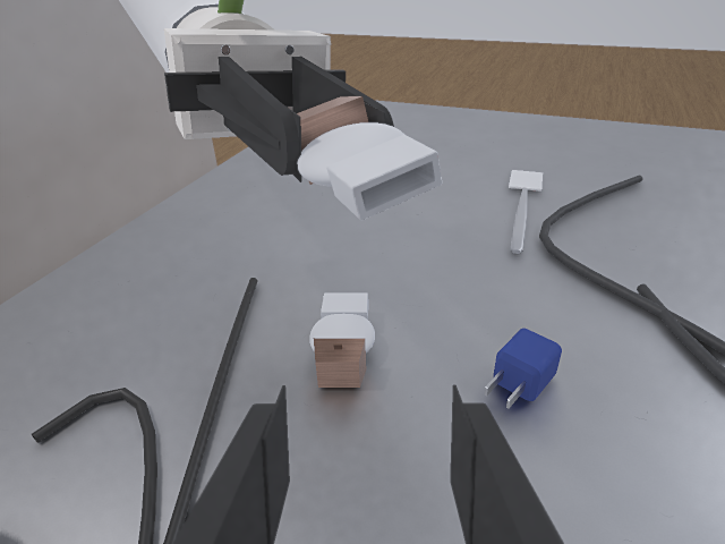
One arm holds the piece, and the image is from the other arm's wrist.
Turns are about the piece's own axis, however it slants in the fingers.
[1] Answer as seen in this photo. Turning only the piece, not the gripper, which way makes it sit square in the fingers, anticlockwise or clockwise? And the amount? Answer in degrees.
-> clockwise, 17°
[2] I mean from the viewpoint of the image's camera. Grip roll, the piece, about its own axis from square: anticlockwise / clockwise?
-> anticlockwise
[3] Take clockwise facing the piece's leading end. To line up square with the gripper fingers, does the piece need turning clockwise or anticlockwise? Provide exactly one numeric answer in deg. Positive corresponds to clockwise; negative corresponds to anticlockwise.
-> 17
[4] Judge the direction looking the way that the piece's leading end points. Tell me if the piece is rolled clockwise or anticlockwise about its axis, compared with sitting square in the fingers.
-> clockwise
